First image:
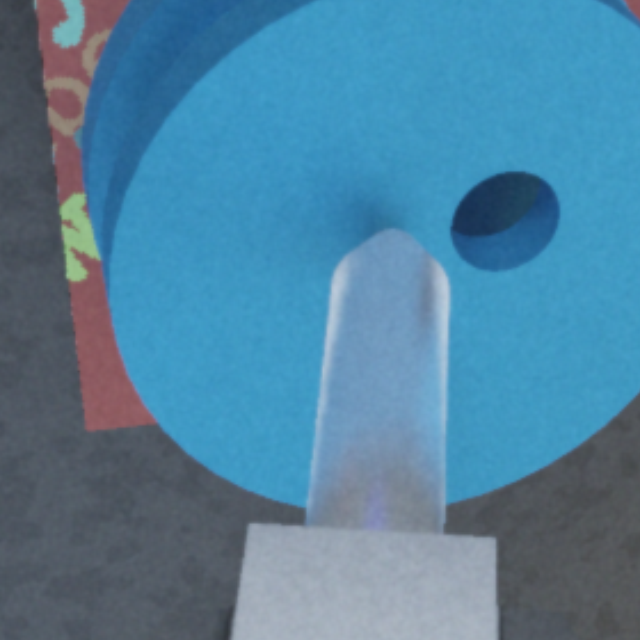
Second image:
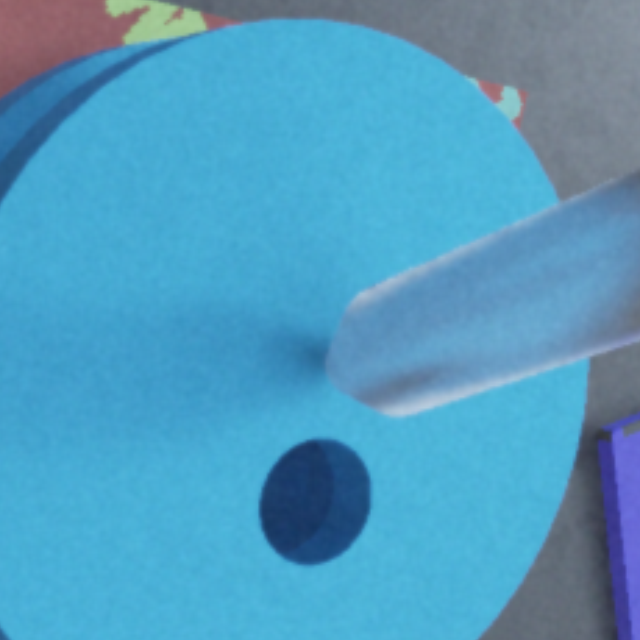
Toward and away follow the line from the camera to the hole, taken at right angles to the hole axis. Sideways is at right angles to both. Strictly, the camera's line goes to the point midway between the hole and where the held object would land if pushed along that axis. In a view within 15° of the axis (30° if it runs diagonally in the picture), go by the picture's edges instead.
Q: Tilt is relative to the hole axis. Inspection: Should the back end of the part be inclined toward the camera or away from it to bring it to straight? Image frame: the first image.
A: The back end should be inclined 6.1° away from the camera.

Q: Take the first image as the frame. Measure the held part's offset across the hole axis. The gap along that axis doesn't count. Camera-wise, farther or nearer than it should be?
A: Nearer

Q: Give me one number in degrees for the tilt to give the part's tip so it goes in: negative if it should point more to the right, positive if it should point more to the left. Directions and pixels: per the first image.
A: +15.0°

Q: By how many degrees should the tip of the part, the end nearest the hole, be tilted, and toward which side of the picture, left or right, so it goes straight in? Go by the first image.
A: 15.0° to the left

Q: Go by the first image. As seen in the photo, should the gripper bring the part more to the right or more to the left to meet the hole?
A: It should bring it more to the right.

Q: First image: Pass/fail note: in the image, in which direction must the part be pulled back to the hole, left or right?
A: Right

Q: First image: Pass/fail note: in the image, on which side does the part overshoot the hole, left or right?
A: Left
